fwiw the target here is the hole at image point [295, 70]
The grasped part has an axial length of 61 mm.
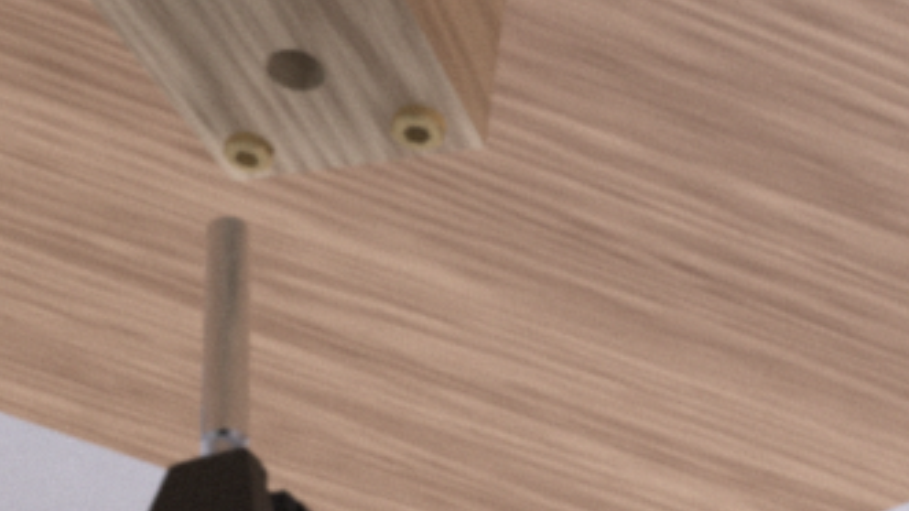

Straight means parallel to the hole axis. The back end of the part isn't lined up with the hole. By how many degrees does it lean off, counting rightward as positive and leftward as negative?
+12°

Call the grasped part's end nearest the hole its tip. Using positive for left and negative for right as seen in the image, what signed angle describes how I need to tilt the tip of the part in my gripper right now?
-12°

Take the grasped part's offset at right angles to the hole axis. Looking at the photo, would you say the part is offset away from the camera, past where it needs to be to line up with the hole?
Yes

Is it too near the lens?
No

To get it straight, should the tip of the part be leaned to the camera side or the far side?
Lean it 8° to the camera side.

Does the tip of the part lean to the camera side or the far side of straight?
It leans to the far side, by 8°.

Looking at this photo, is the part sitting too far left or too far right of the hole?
It's sitting too far left.

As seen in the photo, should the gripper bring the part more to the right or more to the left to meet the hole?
It should bring it more to the right.

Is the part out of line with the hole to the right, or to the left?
left
